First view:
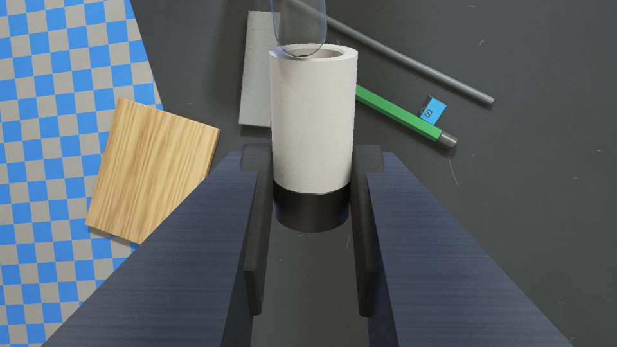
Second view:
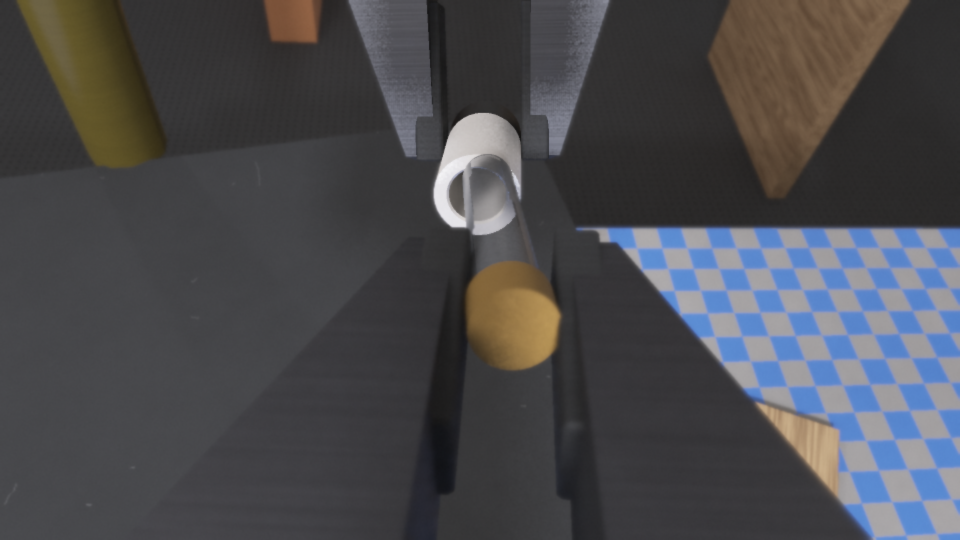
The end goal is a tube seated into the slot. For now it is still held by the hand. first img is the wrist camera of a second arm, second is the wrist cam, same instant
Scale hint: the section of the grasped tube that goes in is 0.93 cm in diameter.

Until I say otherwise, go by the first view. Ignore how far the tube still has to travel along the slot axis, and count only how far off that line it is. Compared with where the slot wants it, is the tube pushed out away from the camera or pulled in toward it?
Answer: Pulled in
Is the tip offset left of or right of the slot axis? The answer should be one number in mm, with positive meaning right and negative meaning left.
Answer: -2
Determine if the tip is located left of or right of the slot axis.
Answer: Left
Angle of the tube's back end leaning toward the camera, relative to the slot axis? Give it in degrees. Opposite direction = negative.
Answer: 2
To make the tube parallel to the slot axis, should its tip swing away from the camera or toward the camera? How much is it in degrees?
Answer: 2° toward
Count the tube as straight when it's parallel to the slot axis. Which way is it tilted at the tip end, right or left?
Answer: right
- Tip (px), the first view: (303, 55)
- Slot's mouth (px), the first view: (313, 51)
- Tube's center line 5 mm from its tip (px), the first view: (300, 27)
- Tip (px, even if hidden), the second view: (486, 171)
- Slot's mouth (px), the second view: (477, 195)
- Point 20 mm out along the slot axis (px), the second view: (470, 243)
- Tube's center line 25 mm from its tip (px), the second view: (495, 222)
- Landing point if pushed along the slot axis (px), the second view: (486, 170)
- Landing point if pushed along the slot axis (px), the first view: (303, 57)
